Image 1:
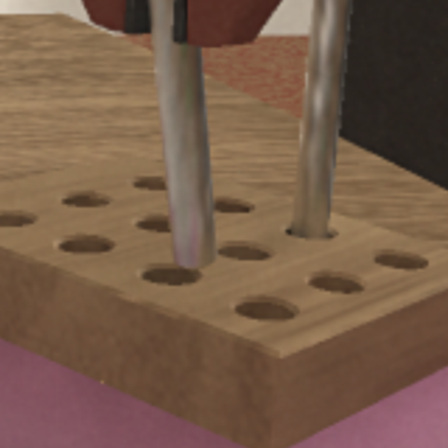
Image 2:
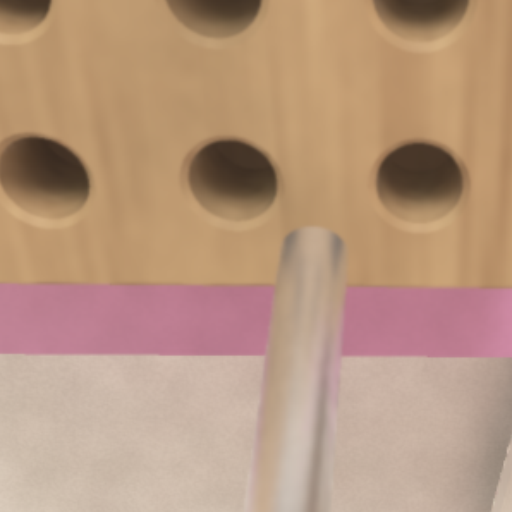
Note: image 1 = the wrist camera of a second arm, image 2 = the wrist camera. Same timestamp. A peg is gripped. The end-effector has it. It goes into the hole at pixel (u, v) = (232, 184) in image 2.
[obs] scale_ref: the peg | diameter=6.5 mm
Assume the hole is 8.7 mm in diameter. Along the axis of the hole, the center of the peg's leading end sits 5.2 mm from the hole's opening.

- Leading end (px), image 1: (195, 261)
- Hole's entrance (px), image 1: (169, 273)
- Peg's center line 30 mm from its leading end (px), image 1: (178, 66)
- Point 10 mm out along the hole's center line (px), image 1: (173, 211)
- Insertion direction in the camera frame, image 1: [-0.04, 0.87, 0.49]
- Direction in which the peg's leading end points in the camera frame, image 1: [0.11, 0.77, 0.63]
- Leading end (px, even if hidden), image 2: (315, 247)
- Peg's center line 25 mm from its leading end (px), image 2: (293, 455)
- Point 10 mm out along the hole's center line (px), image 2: (214, 231)
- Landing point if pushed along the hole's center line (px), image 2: (319, 223)
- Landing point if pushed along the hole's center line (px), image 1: (193, 294)
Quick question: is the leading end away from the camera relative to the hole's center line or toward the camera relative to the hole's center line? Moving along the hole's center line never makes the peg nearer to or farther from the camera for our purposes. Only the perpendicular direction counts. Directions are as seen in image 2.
Away
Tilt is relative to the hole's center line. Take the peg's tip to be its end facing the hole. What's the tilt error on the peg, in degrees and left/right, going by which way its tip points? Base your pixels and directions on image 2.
4° left
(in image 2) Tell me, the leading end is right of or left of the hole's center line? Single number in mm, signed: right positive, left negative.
9.2
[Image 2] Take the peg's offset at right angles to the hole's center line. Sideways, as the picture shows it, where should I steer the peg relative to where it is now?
Further left
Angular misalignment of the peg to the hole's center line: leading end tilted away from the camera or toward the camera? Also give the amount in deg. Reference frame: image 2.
Toward, 12 degrees
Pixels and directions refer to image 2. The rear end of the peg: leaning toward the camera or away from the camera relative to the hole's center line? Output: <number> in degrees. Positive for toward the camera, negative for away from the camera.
-12
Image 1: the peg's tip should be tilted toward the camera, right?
yes
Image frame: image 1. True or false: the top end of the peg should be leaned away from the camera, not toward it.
True
